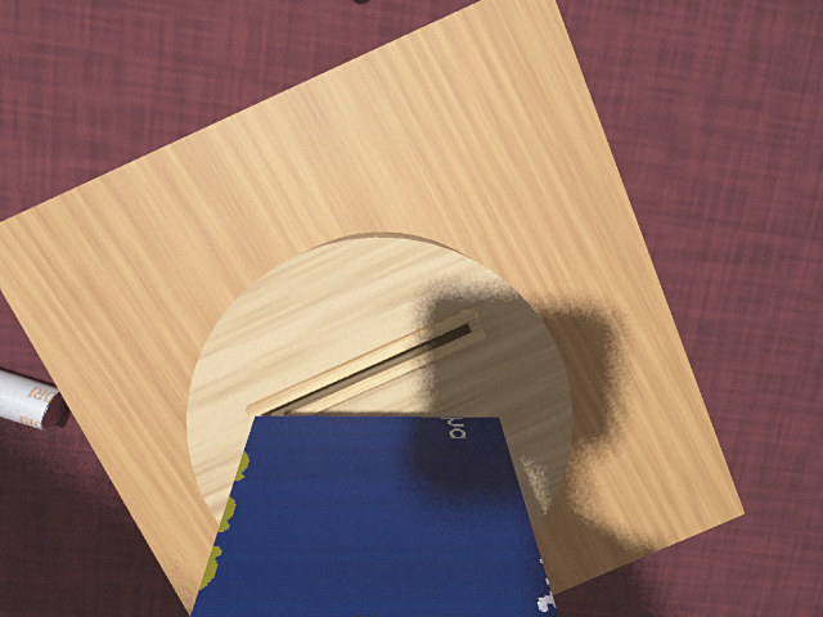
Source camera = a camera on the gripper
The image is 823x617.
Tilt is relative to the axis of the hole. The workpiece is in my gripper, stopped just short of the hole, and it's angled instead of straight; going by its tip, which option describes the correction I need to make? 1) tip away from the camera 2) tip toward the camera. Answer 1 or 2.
1
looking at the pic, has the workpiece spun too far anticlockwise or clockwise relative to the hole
clockwise
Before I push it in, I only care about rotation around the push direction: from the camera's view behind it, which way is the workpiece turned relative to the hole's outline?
Clockwise
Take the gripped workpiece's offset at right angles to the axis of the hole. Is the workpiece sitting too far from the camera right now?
Yes
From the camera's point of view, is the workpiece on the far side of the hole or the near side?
The far side
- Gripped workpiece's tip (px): (378, 417)
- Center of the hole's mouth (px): (365, 374)
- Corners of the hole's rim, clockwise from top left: (260, 415), (467, 323), (471, 332), (265, 423)
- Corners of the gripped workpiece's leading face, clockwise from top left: (261, 415), (492, 416), (492, 420), (261, 418)
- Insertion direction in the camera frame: [-0.04, -0.16, 0.99]
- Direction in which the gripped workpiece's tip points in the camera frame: [-0.05, -0.44, 0.90]
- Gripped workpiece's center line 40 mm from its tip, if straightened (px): (374, 508)
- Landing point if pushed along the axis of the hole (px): (379, 397)
